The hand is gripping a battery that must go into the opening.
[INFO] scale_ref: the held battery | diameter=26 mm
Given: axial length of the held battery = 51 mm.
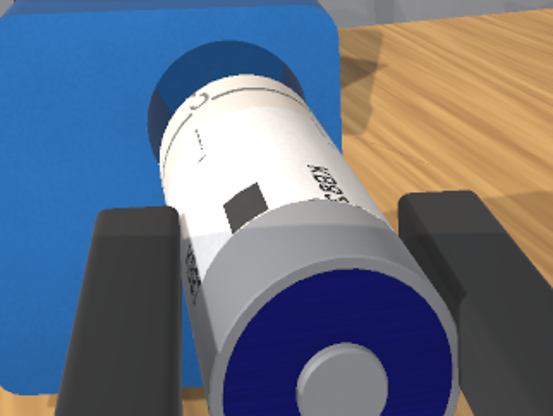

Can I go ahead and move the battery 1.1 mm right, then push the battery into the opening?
No. That move goes the wrong way. Tilt the battery's rear end 6 deg left and 5 deg towards the camera, pivoting on its tip. Shift the battery 1.1 mm left. Then guide it straight in.
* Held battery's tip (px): [240, 154]
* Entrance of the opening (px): [228, 121]
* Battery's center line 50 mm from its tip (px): [340, 386]
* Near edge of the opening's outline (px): [213, 41]
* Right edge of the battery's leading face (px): [319, 135]
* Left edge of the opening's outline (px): [148, 137]
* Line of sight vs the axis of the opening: 20 deg
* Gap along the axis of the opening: 14.2 mm
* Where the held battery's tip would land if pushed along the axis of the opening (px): [234, 122]
